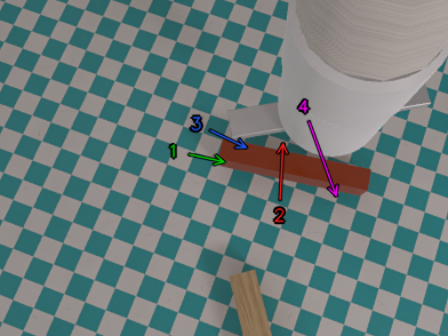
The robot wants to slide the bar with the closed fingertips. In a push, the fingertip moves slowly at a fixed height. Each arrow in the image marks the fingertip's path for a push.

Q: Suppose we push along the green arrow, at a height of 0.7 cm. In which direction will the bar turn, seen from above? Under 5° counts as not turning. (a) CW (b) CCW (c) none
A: c
